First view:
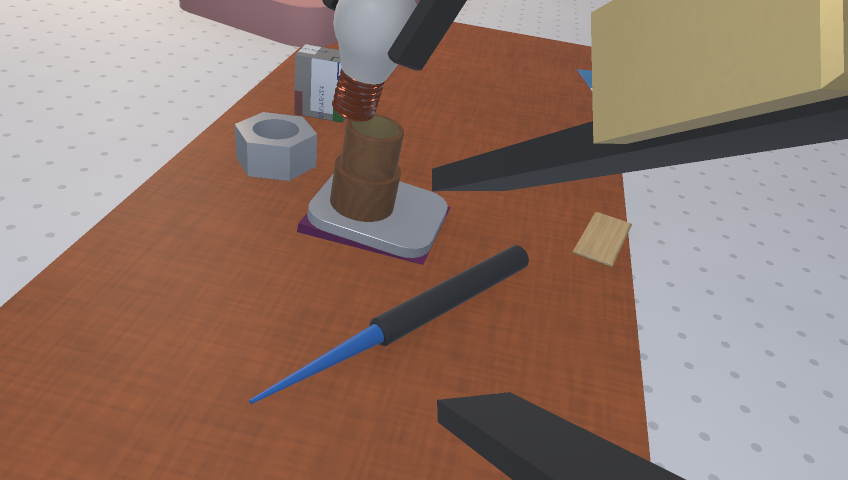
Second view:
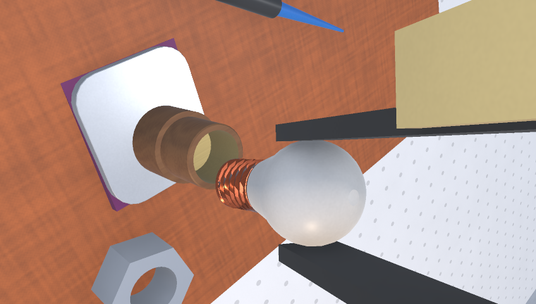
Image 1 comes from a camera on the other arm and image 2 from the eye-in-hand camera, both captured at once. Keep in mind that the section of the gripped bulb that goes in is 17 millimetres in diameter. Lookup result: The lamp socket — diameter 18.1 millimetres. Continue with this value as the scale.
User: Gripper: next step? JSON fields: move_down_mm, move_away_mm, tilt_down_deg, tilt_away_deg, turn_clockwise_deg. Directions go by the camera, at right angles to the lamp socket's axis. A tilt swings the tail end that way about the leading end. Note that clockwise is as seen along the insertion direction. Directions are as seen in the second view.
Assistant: {"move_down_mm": -6.1, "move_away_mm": -7.3, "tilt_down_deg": 9, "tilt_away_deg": 2, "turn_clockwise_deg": 0}
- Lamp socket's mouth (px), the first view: (375, 126)
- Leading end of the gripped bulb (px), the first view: (353, 109)
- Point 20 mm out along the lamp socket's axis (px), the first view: (384, 77)
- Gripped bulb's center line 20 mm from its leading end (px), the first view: (366, 63)
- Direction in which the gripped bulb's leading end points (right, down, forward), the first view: [-0.30, 0.70, 0.65]
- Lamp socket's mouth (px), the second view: (216, 157)
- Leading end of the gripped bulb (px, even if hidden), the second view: (234, 182)
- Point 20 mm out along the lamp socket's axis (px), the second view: (254, 169)
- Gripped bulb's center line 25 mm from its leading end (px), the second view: (285, 189)
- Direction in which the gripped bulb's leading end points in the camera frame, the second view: [-0.66, -0.03, 0.75]
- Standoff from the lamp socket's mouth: 4.5 mm
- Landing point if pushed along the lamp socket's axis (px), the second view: (226, 179)
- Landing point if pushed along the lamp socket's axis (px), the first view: (351, 120)
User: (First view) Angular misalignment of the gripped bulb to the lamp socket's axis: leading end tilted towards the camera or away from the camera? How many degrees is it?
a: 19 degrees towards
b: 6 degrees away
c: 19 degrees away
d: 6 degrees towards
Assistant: b
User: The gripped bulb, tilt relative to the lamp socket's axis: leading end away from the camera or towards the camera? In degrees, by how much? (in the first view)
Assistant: 6 degrees away
